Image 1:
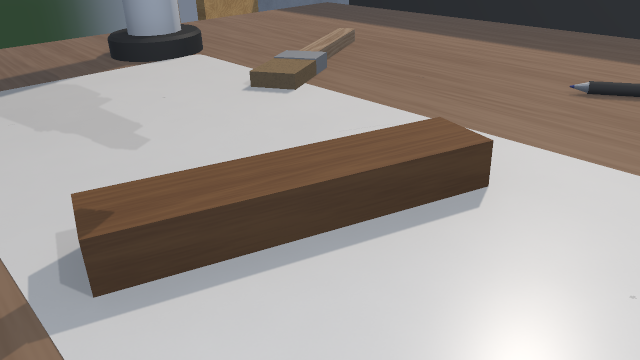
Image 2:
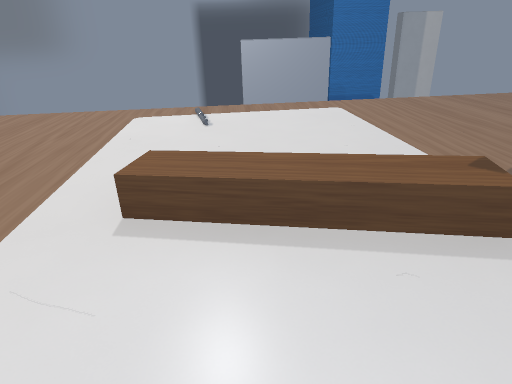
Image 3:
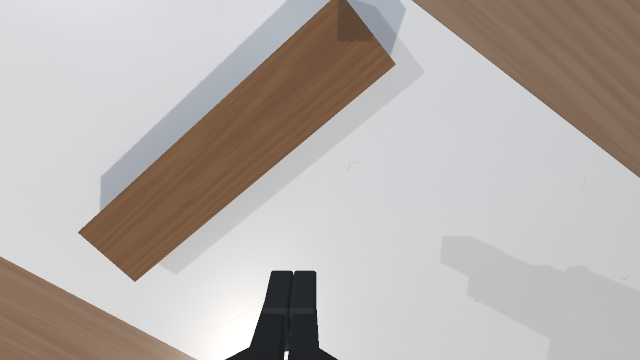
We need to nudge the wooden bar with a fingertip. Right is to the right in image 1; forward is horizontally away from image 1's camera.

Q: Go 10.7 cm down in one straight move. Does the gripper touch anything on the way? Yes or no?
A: Yes
